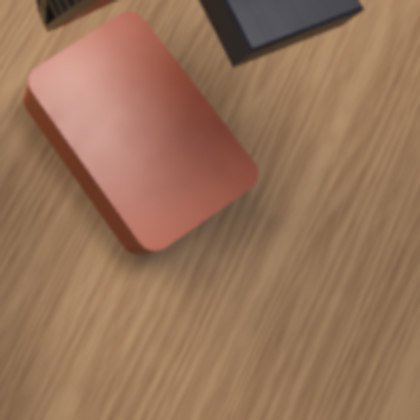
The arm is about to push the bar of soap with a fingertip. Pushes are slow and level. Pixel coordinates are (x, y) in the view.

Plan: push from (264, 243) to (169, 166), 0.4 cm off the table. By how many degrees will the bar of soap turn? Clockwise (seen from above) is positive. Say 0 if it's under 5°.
0
